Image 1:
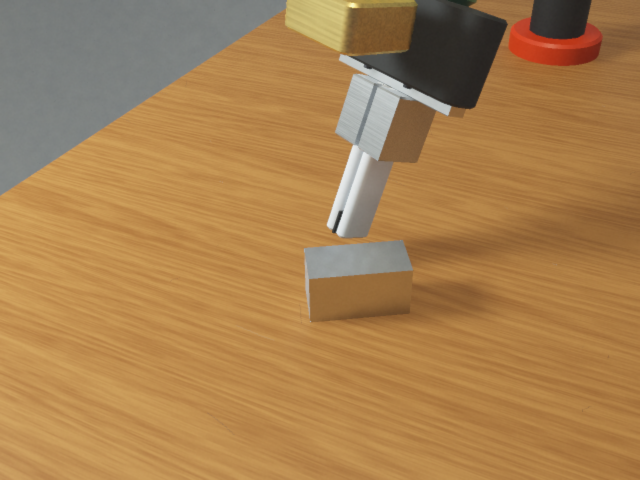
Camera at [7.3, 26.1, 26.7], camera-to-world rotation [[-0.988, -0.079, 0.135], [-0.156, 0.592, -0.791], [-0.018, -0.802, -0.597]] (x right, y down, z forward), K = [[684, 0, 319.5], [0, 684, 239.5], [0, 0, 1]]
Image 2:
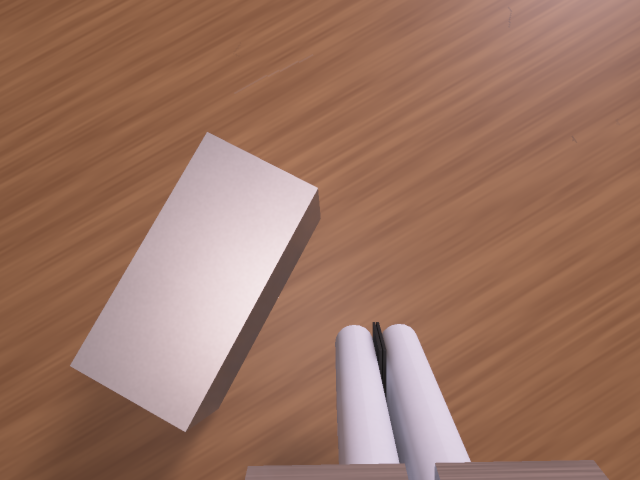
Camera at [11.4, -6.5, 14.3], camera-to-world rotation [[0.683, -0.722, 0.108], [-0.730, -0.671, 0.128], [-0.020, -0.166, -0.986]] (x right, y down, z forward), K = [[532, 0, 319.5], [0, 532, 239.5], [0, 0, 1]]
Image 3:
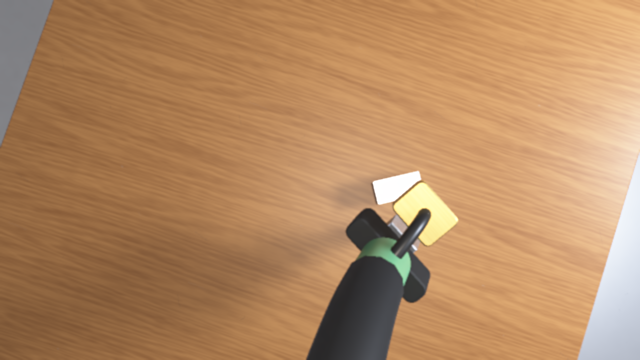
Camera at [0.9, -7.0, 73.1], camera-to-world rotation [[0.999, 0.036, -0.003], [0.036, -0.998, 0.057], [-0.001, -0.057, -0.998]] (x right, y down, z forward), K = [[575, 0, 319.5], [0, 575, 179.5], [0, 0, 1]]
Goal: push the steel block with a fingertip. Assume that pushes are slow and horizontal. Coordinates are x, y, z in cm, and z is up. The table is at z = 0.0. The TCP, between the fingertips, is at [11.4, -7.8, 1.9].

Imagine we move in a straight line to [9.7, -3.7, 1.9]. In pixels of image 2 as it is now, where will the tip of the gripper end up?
[194, 303]

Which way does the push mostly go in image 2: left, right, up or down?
left

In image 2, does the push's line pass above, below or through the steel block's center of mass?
Below it

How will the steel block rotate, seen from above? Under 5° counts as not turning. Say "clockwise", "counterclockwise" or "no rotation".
clockwise

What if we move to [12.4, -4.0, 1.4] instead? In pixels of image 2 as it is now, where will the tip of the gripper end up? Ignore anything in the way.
[284, 230]
